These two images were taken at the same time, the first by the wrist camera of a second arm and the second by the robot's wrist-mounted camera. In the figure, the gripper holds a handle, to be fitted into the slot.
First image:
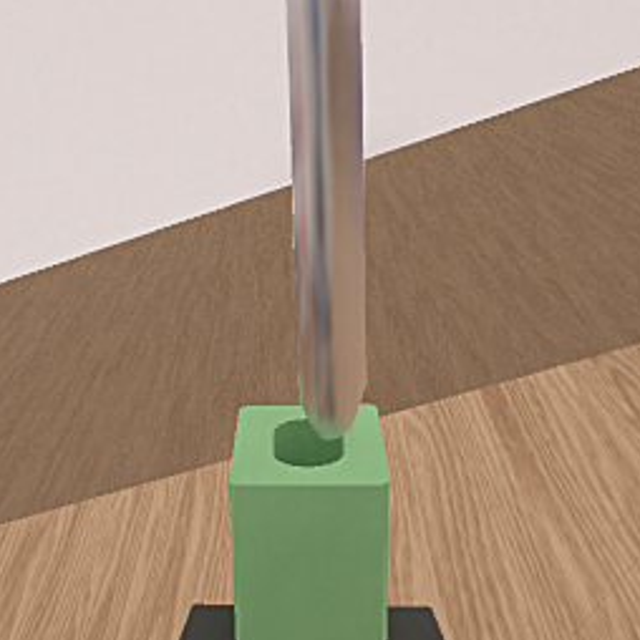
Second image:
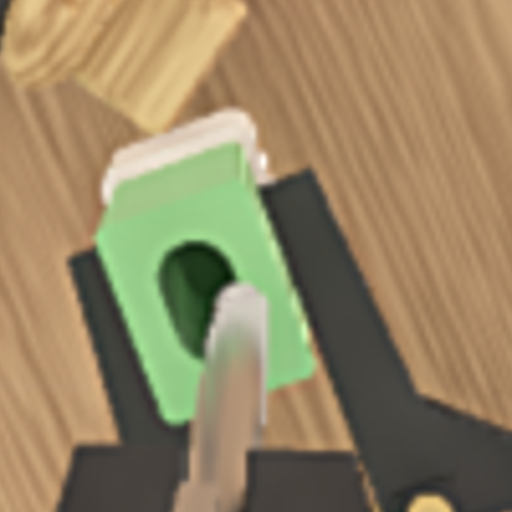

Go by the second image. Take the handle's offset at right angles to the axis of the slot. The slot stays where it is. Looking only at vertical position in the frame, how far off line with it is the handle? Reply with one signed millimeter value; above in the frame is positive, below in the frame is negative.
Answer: -2 mm
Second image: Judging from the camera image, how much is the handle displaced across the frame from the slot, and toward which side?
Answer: 4 mm toward the right
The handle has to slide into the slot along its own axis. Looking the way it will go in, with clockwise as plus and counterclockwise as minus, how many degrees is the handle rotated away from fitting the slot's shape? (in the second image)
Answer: +21°
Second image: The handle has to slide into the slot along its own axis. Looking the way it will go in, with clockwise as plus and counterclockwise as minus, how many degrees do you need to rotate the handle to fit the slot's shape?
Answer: -21°
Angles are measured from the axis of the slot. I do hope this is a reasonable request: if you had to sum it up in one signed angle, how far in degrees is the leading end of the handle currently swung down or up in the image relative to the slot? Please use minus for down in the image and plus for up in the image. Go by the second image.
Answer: -2°
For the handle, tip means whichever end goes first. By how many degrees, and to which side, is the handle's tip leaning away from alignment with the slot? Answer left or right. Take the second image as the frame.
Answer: 2 degrees, right
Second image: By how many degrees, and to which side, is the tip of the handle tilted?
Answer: 2° to the right
